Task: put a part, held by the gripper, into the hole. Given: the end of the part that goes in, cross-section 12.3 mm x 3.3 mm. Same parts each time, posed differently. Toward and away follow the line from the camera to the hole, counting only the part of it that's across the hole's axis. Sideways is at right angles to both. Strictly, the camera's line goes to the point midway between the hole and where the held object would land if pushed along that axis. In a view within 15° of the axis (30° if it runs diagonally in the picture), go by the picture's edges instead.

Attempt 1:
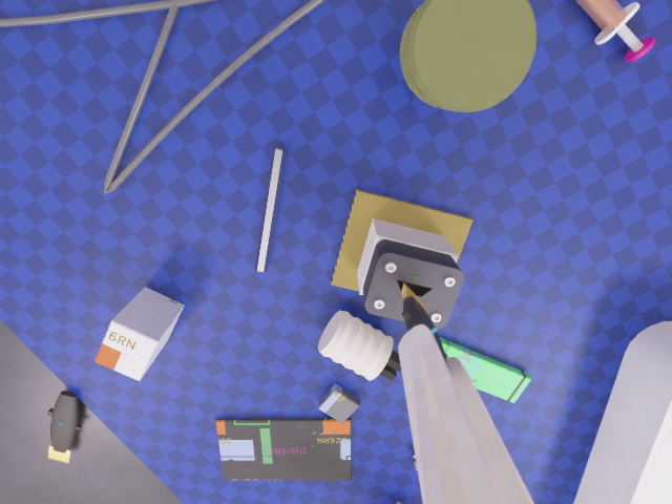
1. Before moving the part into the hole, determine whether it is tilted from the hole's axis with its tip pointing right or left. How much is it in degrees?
0.1° right

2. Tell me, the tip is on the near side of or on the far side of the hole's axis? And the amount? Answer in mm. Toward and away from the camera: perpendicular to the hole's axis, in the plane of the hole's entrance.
0.3 mm to the far side

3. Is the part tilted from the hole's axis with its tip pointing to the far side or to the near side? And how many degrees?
0.2° to the far side

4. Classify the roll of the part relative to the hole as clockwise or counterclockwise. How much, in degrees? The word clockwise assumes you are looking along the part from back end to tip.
32.7° clockwise

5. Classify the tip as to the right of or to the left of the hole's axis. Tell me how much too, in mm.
1.6 mm left
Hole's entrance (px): [413, 289]
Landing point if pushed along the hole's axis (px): [409, 291]
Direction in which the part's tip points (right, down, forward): [0.02, -0.34, 0.94]

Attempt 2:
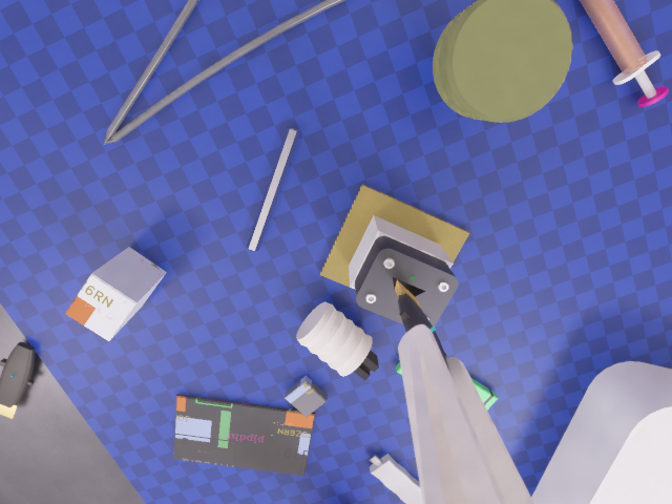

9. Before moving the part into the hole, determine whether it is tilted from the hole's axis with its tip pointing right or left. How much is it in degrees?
2.4° left

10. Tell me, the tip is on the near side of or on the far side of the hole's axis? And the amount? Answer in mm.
1.2 mm to the near side

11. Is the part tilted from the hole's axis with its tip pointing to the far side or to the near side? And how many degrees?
4.3° to the near side

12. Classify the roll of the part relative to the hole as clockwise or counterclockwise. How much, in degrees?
22.2° clockwise

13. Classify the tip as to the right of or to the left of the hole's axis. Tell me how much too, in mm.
1.3 mm left
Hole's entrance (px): [406, 289]
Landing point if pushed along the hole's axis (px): [402, 287]
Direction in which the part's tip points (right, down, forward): [-0.06, -0.38, 0.92]

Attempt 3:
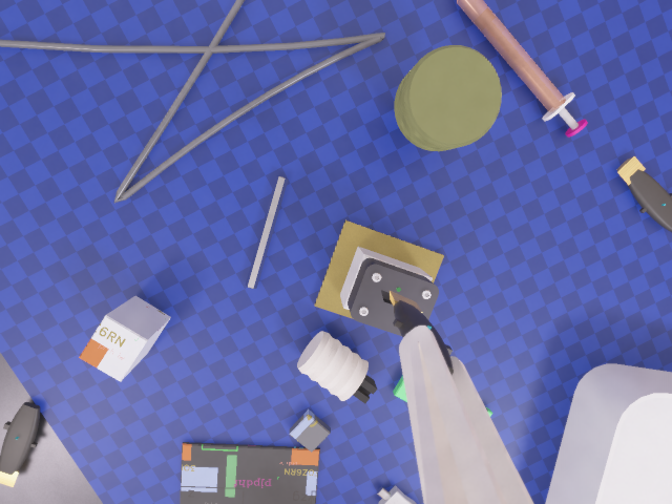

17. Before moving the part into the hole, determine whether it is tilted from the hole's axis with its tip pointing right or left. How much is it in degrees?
1.8° left

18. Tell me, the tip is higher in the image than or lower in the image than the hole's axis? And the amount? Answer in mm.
6.8 mm higher

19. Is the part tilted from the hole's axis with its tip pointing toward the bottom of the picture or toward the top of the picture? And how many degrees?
8.7° up

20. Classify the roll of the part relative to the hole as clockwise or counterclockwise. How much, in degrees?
6.3° clockwise

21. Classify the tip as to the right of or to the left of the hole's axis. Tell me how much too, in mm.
2.4 mm left
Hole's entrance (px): [394, 299]
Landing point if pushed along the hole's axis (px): [389, 285]
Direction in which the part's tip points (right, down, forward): [-0.09, -0.30, 0.95]

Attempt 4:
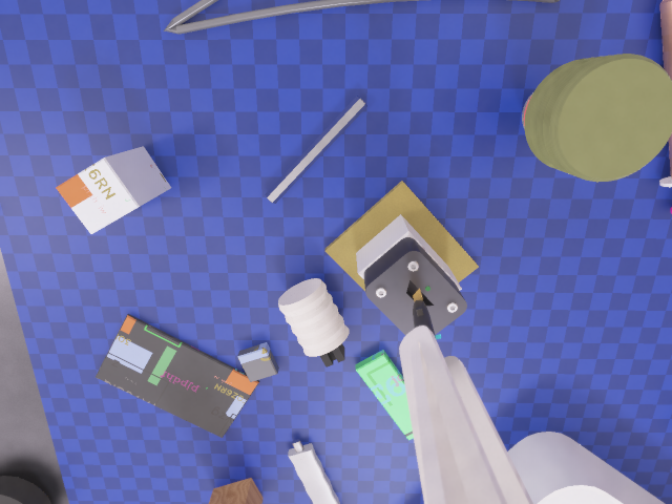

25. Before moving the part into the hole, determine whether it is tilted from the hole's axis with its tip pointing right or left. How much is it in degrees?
3.3° right

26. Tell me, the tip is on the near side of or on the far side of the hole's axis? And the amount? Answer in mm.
1.9 mm to the far side

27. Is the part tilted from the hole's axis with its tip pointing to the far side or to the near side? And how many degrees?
6.1° to the far side

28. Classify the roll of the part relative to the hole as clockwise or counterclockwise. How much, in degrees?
26.2° clockwise
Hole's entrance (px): [417, 296]
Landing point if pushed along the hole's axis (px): [418, 300]
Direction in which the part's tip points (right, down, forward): [0.11, -0.26, 0.96]

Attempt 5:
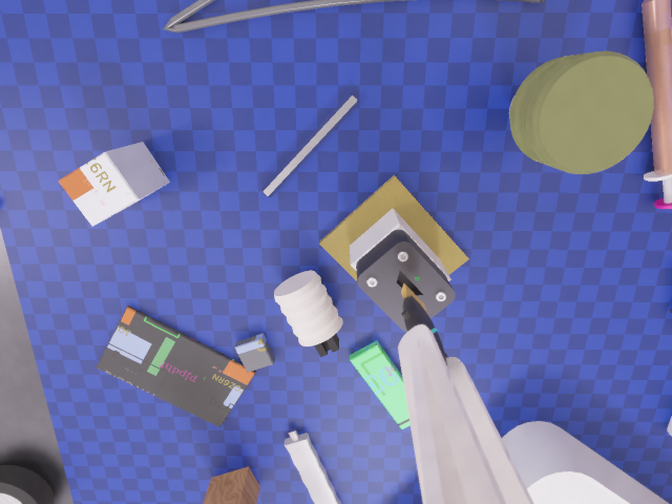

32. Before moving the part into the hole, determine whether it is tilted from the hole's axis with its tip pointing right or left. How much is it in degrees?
0.0°

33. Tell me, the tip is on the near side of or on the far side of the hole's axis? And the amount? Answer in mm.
0.0 mm

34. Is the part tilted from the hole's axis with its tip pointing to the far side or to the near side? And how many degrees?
0.0°

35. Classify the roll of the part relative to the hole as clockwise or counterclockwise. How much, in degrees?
0.0°

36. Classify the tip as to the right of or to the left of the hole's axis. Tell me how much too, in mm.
0.0 mm
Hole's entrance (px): [407, 286]
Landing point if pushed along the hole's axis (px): [407, 286]
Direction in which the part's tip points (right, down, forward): [0.02, -0.34, 0.94]

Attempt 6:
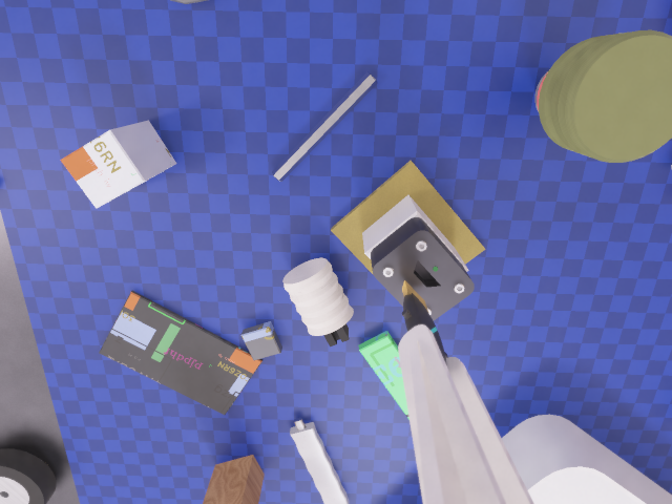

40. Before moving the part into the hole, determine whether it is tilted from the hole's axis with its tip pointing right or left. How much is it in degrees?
0.0°

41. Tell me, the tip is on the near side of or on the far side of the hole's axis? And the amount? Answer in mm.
2.8 mm to the far side

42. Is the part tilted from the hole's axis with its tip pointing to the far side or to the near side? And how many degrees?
0.0°

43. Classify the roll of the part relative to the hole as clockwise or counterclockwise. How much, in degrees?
1.0° counterclockwise

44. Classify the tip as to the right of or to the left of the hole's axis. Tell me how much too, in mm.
6.9 mm left
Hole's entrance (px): [424, 276]
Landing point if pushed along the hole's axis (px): [410, 288]
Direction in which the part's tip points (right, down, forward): [0.02, -0.37, 0.93]
